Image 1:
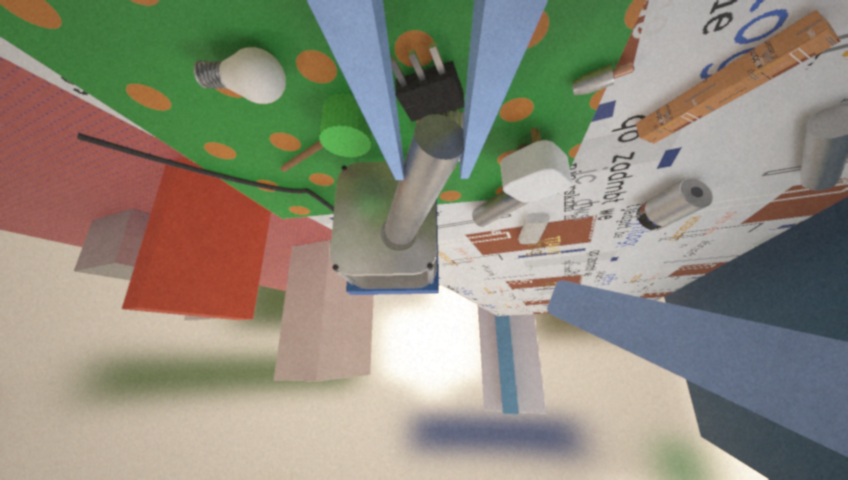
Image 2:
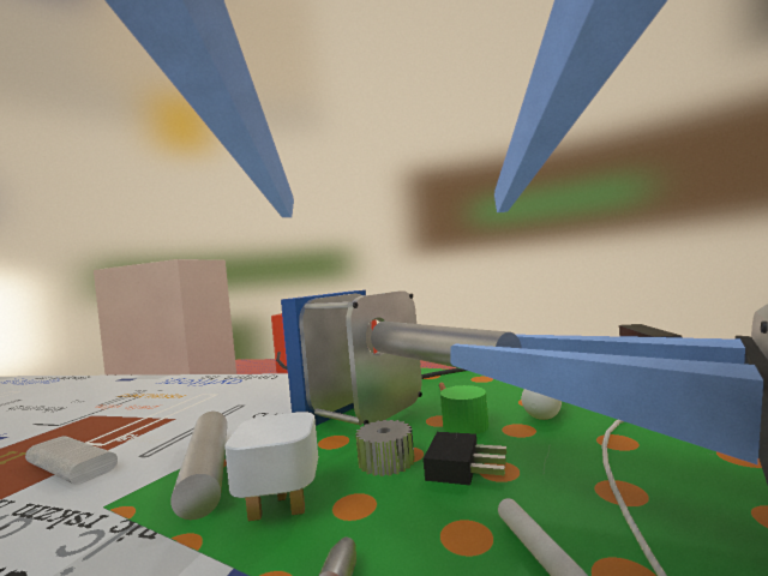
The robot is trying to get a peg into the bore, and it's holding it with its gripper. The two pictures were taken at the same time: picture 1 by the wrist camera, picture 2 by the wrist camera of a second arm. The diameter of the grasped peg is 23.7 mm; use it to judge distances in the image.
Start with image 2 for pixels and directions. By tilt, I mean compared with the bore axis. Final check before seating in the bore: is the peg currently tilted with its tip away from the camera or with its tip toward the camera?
It is tilted with its tip 15° away from the camera.

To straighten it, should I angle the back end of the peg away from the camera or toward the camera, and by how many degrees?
Away from the camera, 15 degrees

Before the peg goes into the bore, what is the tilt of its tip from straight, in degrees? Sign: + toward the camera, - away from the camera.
-15°

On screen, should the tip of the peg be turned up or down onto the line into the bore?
down

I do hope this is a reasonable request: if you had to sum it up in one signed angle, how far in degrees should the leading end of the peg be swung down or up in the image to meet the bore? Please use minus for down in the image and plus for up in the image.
-4°

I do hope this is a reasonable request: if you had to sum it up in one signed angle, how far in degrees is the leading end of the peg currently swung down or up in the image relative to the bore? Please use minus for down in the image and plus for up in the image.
+4°

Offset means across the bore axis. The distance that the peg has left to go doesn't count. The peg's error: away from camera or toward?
Toward the camera.

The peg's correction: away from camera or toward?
Away from the camera.

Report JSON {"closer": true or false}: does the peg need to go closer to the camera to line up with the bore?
{"closer": false}
